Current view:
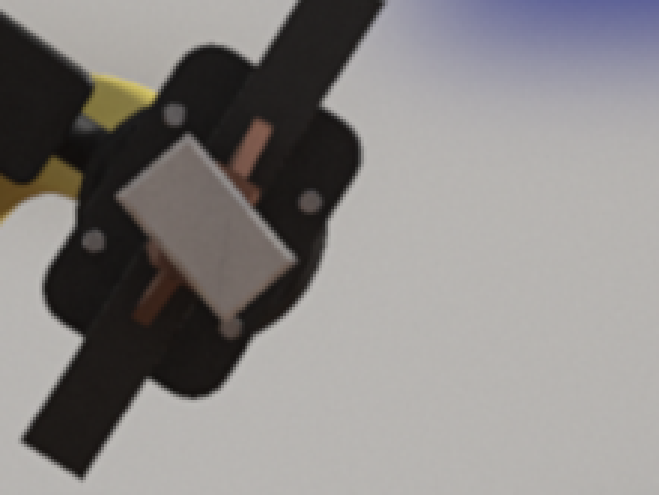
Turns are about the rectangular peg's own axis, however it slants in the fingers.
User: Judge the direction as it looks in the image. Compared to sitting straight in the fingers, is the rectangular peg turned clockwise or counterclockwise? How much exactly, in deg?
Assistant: Clockwise, 17°
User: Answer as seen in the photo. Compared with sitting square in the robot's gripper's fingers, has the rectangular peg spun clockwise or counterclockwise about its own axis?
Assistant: Clockwise
